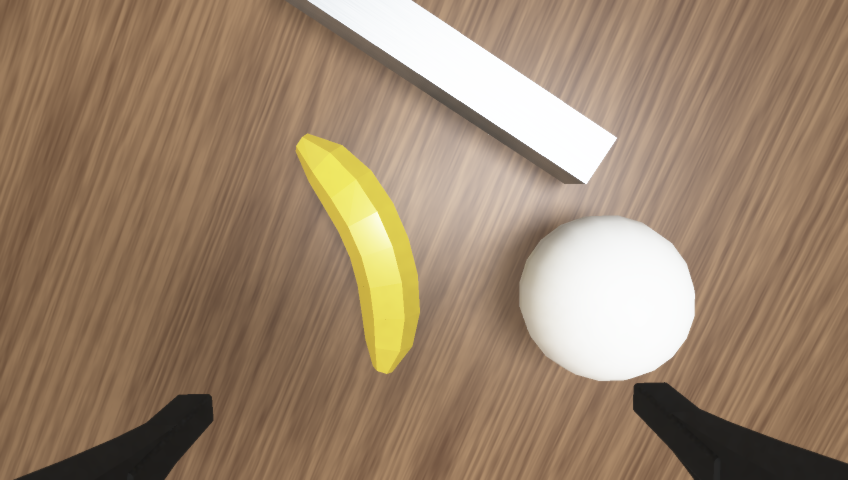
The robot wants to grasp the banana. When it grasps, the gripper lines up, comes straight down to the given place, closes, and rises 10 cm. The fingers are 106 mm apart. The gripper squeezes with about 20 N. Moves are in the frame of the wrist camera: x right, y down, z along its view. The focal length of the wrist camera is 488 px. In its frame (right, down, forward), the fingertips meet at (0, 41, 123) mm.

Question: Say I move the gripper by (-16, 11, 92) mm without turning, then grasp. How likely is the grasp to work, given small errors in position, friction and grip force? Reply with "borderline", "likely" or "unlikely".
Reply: borderline

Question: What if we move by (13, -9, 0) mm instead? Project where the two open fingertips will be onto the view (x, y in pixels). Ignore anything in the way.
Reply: (264, 372) and (682, 362)

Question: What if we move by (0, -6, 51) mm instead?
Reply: (275, 342) and (571, 334)

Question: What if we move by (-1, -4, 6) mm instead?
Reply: (219, 385) and (618, 375)

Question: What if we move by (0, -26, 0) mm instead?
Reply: (213, 302) and (632, 292)
